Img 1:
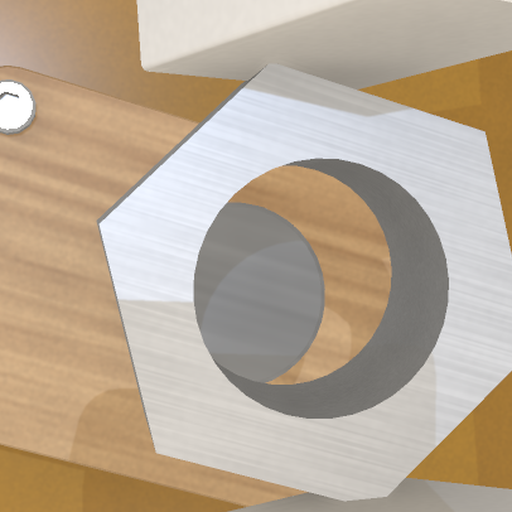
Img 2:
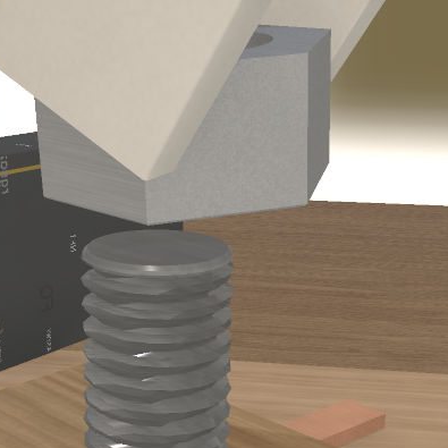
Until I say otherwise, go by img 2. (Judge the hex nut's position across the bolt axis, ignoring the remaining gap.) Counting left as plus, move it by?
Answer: 4.0 mm

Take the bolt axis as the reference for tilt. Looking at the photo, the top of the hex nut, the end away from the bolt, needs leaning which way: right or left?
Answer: right

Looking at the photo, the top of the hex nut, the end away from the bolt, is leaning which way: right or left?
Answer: left

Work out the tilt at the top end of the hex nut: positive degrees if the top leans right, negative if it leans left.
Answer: -3°

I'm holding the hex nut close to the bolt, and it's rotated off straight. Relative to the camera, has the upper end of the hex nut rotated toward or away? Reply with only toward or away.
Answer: toward

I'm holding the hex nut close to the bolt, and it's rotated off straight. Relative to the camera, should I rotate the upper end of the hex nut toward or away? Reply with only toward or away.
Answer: away
